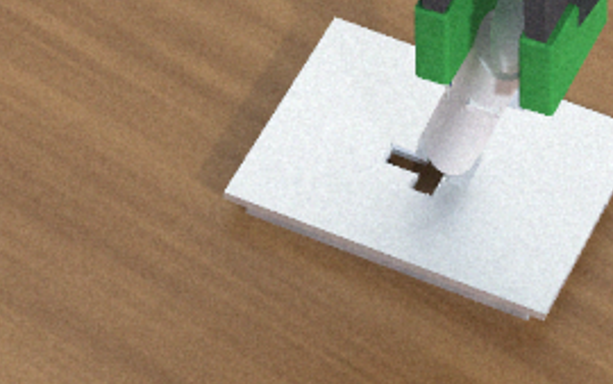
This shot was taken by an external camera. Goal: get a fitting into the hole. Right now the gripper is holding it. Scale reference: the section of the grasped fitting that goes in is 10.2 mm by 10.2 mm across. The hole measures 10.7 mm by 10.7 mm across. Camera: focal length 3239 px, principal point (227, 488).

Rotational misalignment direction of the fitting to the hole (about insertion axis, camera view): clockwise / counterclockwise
counterclockwise

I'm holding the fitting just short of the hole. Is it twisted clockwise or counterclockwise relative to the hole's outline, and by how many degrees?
Counterclockwise, 16 degrees.

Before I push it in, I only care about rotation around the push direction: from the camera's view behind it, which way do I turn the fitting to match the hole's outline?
Clockwise

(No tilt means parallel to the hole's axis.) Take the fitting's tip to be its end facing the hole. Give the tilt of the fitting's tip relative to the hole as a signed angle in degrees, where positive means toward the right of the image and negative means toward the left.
-14°

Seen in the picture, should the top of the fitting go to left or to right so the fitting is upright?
left

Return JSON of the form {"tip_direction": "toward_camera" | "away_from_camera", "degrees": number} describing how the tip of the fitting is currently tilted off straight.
{"tip_direction": "away_from_camera", "degrees": 5}

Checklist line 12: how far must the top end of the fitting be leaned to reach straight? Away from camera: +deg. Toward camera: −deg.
5°

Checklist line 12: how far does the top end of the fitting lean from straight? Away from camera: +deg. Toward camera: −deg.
-5°

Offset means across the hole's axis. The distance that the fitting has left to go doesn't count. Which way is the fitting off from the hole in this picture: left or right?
right

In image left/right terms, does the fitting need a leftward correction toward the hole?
Yes

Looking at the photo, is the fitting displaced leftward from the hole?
No

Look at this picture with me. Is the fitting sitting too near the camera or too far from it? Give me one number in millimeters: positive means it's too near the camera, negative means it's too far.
+1.6 mm

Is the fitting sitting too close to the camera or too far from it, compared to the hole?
Too close
